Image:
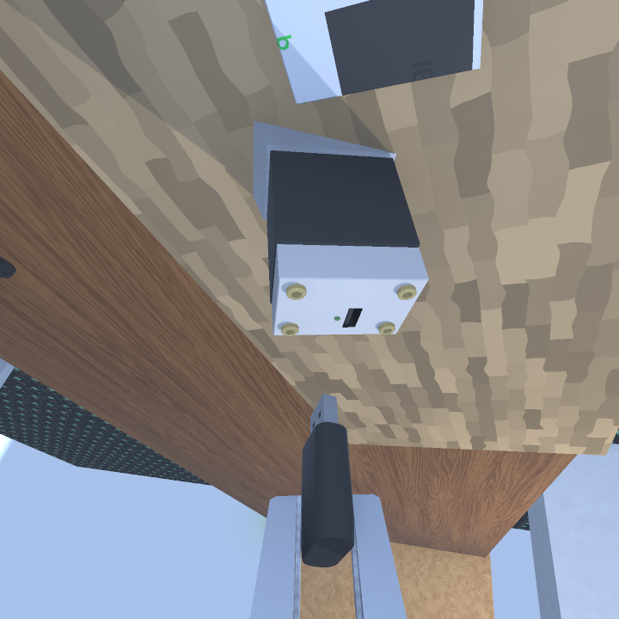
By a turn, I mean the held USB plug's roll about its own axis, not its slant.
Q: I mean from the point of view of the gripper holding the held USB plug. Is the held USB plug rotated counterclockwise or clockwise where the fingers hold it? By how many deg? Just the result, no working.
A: 21 degrees clockwise
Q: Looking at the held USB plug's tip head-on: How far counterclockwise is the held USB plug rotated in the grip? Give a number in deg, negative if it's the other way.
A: 21
